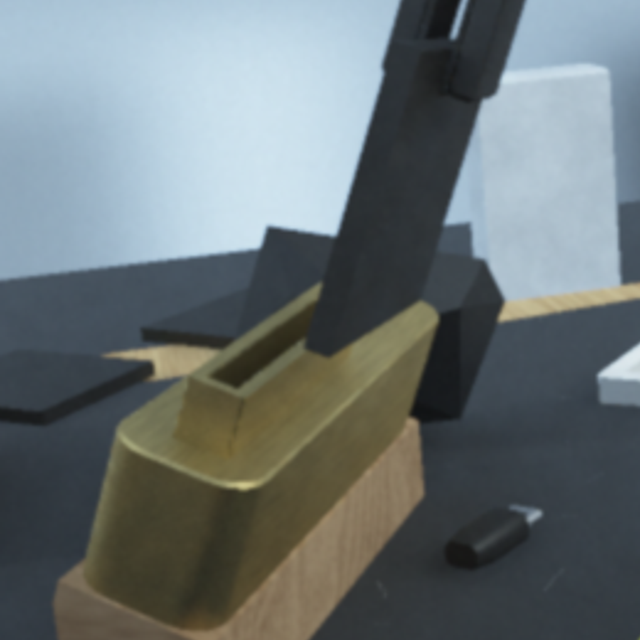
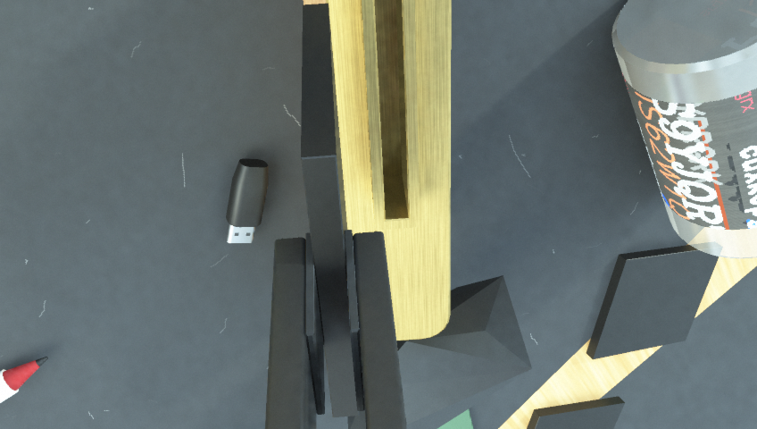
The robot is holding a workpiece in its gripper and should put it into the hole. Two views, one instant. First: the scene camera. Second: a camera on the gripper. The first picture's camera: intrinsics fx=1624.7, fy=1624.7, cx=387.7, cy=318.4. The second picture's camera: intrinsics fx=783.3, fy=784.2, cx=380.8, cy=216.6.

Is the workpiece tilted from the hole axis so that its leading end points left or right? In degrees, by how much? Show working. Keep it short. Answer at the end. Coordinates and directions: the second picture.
Leading end at (327, 131)
50 mm back along its center line: (333, 295)
If it were straight, that would be at (326, 272)
The difference has a component of 5.0 px right
At about 6.28 px/mm, that's 5.0 / 6.28 = 0.8 mm
Its tail end leans asin(0.8 / 50) = 1° that way, so its leading end points left
Answer: 1° left

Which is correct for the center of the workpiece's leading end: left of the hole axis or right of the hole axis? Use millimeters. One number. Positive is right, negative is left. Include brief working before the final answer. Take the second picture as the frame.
Leading end at (327, 131), hole at (392, 110)
Gap along the axis ≈ 8.3 mm
Pushed straight in, it lands at (327, 114)
Its miss has a component of 64.8 px left
Scale that way ≈ 4.53 px/mm
Offset = 64.8 / 4.53 = 14.3 mm
Answer: -14.3

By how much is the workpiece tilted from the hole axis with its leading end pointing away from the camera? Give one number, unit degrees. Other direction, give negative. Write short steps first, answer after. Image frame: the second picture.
Leading end at (327, 131)
50 mm back along its center line: (333, 295)
If it were straight, that would be at (326, 272)
The difference has a component of 23.4 px away from the camera
At about 5.01 px/mm, that's 23.4 / 5.01 = 4.7 mm
Its tail end leans asin(4.7 / 50) = 5° that way, so its leading end points towards the camera
Answer: -5
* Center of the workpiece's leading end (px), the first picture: (366, 323)
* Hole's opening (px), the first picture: (284, 336)
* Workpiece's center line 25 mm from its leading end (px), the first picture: (406, 192)
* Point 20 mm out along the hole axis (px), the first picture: (312, 236)
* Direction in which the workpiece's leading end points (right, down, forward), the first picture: [-0.28, 0.92, 0.26]
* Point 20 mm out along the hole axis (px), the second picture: (399, 153)
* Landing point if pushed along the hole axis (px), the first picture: (354, 364)
